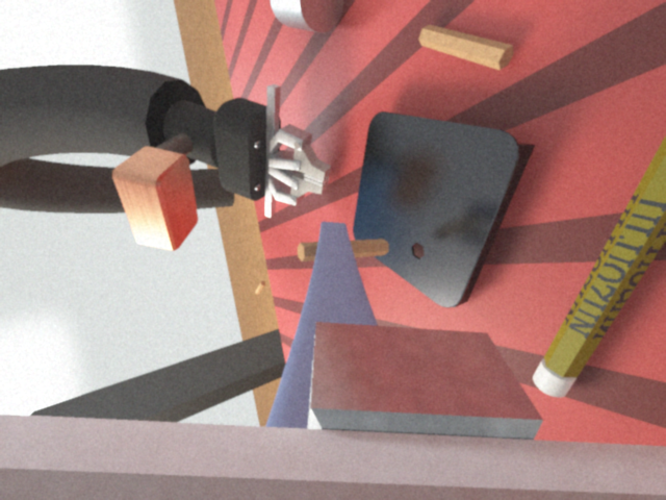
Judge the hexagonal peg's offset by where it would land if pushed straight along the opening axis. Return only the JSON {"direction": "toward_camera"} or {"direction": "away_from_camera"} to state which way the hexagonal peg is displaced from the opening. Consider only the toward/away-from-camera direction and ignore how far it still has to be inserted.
{"direction": "away_from_camera"}

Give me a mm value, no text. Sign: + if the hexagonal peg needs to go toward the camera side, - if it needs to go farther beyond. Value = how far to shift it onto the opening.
1.1

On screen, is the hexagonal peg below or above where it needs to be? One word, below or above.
above

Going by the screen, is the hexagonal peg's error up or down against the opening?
The error is up on the screen.

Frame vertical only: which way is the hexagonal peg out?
Toward the top

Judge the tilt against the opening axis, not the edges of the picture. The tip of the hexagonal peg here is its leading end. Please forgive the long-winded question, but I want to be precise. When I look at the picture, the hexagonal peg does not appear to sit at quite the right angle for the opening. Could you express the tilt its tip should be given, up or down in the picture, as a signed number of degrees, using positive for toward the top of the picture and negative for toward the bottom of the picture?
+7.2°

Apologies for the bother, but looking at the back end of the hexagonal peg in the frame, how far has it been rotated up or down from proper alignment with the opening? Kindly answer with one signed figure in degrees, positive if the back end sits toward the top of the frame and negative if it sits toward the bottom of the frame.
+7.2°

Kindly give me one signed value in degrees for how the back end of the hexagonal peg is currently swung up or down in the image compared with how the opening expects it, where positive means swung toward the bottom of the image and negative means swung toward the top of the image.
-7.2°
